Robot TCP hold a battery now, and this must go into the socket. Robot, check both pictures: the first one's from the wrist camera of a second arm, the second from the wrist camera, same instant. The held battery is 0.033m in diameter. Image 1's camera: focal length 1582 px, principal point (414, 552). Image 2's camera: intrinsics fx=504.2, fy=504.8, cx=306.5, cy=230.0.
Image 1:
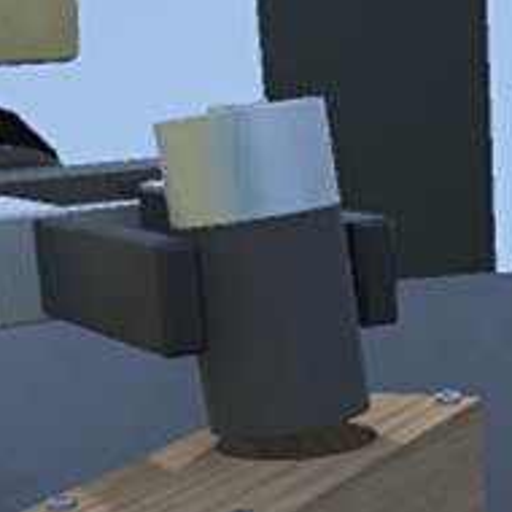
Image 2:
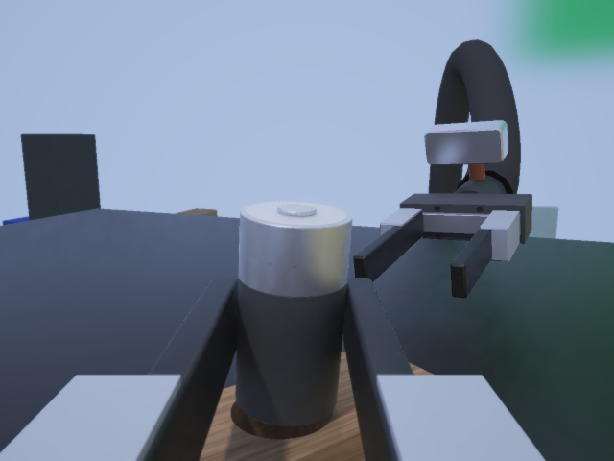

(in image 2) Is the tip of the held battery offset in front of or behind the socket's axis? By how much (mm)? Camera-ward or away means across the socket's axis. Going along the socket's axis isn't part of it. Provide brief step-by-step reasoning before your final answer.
Image 2: tip at (286, 395), socket at (282, 409)
Image 1: tip at (291, 419), socket at (296, 439)
Let g be the gap along the axis, d the offset away from image 2's camera, and s the offset to the right in image 2
s ≈ 1.3 mm
In image 2 it looks 4.2 mm out along the axis: 0.87 g + 0.5 d = 4.2
In image 1 it looks 4.1 mm out along the axis: 0.97 g - 0.21 d - 0.12 s = 4.1
Solving: g = 4.5 mm, d = 0.6 mm
Answer: 0.6 mm behind
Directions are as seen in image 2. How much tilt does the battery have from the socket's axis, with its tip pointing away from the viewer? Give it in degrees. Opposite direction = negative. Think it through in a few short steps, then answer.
If it were straight, the battery would be seen about 62° from end-on
It's seen about 57° from end-on
Its top leans 62 - 57 = 5° toward the viewer, so its tip points away from the viewer
Answer: +5
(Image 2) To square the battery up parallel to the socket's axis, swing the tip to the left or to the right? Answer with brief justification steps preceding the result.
Tip at (286, 395)
50 mm back along its center line: (294, 248)
If it were straight, that would be at (285, 244)
The difference has a component of 9.2 px to the right
At about 3.3 px/mm, that's 9.2 / 3.3 = 2.8 mm
Its top leans asin(2.8 / 50) = 3° that way, so its tip points to the left
Answer: Right
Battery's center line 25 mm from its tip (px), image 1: (270, 296)
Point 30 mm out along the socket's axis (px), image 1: (285, 292)
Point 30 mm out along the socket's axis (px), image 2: (281, 321)
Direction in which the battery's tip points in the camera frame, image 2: [-0.06, 0.96, 0.26]
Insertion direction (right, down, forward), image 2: [0.00, 0.98, 0.18]
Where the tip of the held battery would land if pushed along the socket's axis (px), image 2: (286, 407)
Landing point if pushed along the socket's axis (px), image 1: (292, 441)
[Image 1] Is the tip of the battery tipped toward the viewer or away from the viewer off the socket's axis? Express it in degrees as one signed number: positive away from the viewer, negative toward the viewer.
-3
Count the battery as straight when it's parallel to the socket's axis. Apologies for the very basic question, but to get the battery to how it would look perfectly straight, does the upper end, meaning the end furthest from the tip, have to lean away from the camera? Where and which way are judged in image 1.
No
